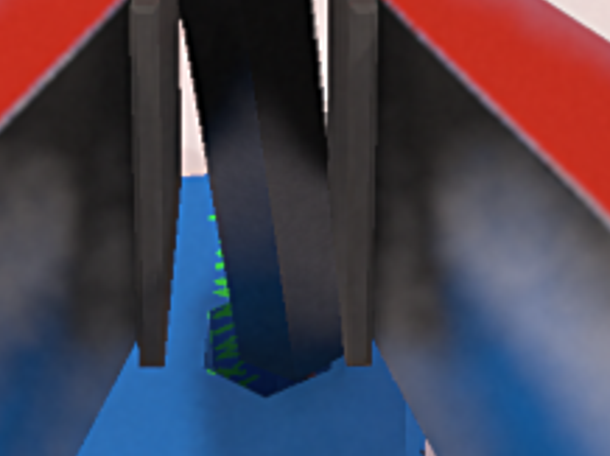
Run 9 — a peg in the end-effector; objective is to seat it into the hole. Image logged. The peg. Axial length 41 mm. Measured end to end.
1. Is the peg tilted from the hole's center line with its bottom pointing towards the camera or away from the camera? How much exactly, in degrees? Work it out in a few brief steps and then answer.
If it were straight, the peg would be seen about 41° from end-on
It's seen about 40° from end-on
Its rear end leans 41 - 40 = 1° towards the camera, so its bottom points away from the camera
So: Away, 1°

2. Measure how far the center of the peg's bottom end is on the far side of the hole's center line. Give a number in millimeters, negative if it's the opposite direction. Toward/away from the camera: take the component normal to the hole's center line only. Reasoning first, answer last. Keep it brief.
Bottom at (294, 330), hole at (269, 339)
Gap along the axis ≈ 1.9 mm
Pushed straight in, it lands at (295, 346)
Its miss has a component of 8.4 px towards the camera
Scale that way ≈ 9.85 px/mm
Offset = 8.4 / 9.85 = 0.9 mm
So: -0.9

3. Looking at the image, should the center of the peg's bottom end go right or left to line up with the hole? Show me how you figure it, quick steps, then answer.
Bottom at (294, 330), hole at (269, 339)
Gap along the axis ≈ 1.9 mm
Pushed straight in, it lands at (295, 346)
Its miss has a component of 25.8 px right
Scale that way ≈ 12.57 px/mm
Offset = 25.8 / 12.57 = 2.1 mm
So: Left

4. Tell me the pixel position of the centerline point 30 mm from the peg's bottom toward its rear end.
(253, 42)

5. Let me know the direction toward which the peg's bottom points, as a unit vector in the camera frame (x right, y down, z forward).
[0.10, 0.81, 0.58]

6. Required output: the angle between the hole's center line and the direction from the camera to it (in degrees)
41°
